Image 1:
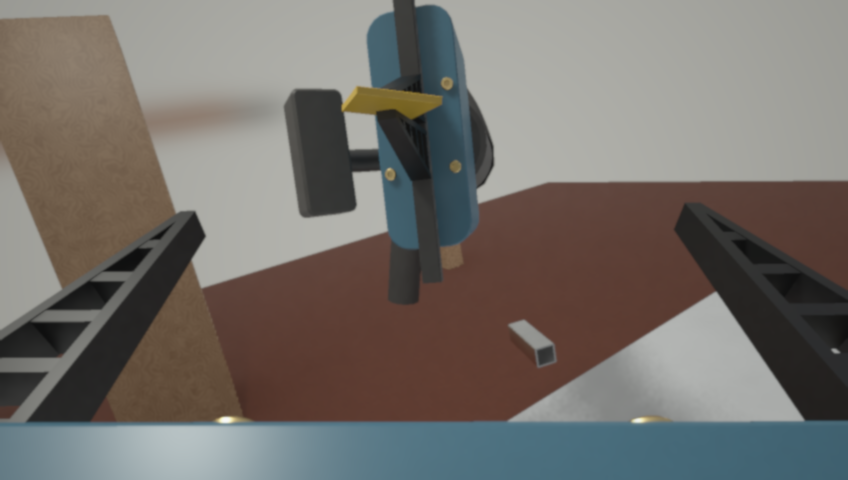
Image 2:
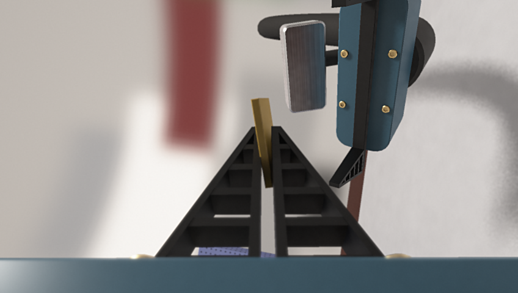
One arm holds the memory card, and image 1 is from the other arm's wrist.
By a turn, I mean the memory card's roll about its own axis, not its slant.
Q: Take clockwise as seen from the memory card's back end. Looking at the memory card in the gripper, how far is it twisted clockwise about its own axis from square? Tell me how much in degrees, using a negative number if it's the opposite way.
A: -8
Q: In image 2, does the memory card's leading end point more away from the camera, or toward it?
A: Away
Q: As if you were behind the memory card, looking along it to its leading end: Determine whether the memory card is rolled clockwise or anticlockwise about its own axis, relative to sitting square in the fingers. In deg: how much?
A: 8° anticlockwise
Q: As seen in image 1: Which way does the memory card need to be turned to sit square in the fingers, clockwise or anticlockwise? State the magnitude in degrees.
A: 8° anticlockwise
